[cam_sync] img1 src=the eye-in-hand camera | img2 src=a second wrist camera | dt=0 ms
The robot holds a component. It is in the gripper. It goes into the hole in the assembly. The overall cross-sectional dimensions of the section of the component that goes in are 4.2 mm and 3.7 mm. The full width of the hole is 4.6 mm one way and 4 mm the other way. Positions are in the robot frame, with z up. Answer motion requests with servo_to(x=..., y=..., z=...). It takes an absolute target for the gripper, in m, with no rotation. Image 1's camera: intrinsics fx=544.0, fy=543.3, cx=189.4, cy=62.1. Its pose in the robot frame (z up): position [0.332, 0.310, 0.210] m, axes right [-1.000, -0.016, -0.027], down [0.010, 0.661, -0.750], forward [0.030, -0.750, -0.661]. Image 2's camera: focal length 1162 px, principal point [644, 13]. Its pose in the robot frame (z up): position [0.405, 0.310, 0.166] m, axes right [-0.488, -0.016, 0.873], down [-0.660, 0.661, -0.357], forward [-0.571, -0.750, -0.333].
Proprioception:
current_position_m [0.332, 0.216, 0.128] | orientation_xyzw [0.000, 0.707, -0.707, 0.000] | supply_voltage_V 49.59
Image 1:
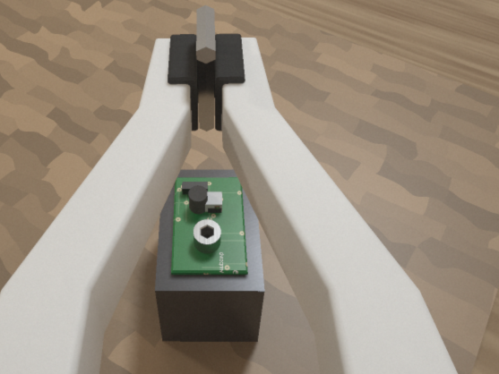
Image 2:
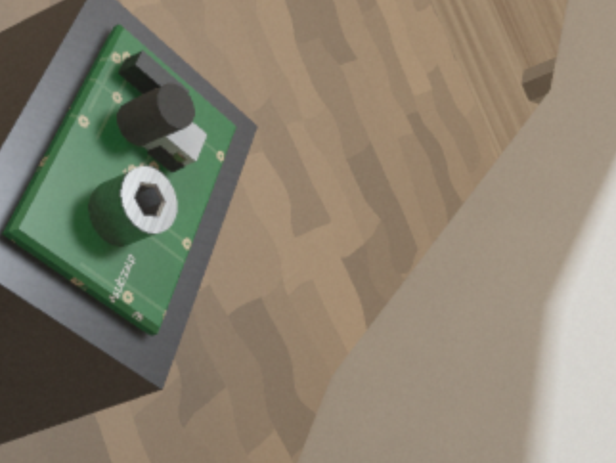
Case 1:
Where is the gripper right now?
[0.332, 0.216, 0.128]
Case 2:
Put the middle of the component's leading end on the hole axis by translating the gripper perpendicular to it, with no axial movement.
servo_to(x=0.332, y=0.208, z=0.128)
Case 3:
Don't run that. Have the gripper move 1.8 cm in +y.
servo_to(x=0.332, y=0.234, z=0.128)
